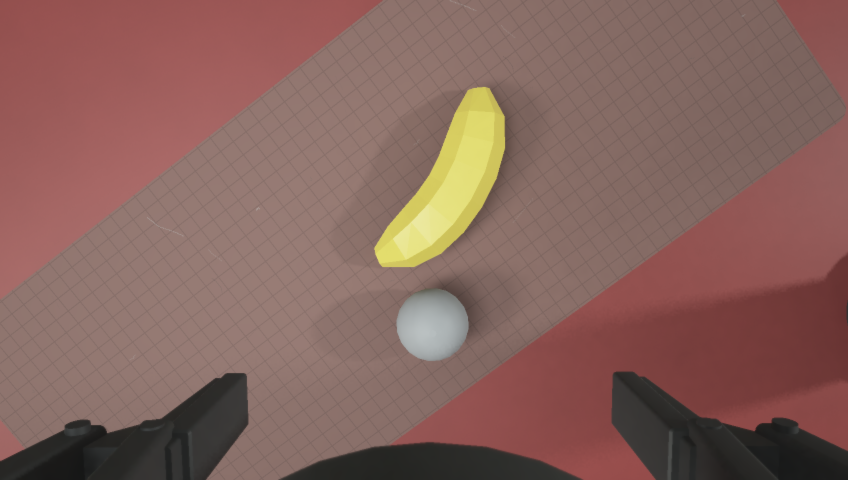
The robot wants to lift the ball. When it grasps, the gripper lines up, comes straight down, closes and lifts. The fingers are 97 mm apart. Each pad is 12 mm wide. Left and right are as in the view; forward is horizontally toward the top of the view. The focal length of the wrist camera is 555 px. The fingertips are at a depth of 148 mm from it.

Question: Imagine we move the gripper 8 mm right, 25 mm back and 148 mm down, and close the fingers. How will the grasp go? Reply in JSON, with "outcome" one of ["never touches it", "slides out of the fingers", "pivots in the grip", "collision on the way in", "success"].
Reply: {"outcome": "success"}
